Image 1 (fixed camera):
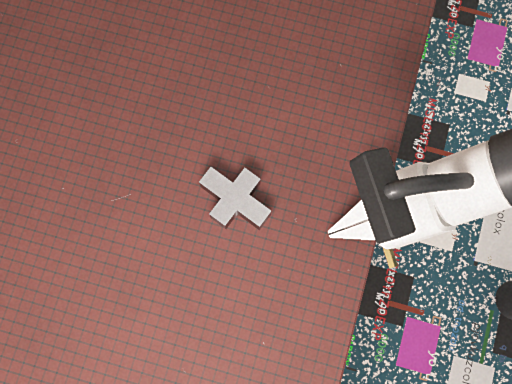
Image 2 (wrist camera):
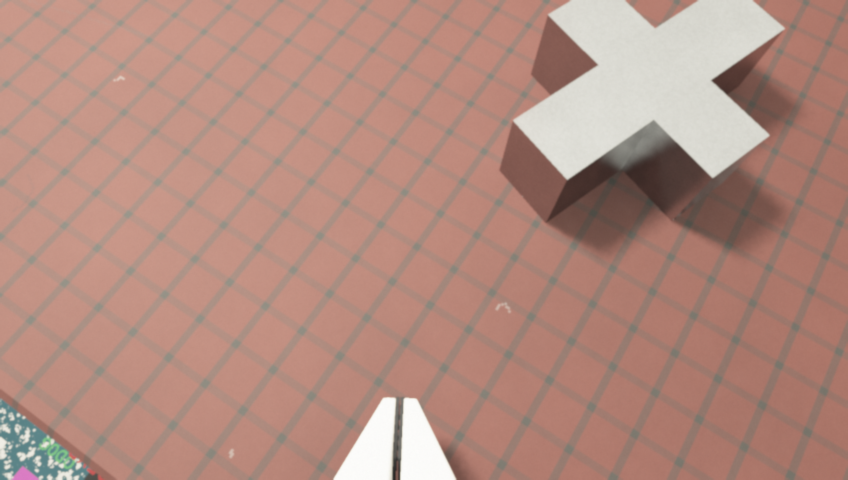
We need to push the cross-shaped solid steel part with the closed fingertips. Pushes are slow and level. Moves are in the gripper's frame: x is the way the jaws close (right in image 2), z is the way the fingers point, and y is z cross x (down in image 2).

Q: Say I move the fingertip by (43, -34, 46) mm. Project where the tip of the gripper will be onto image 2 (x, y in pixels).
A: (577, 176)

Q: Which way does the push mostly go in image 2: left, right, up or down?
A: up

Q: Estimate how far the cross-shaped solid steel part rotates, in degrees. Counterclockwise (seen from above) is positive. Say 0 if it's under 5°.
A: 0

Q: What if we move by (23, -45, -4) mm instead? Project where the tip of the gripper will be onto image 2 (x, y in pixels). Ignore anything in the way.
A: (537, 243)

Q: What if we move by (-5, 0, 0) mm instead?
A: (375, 406)

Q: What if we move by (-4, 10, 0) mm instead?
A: (380, 437)
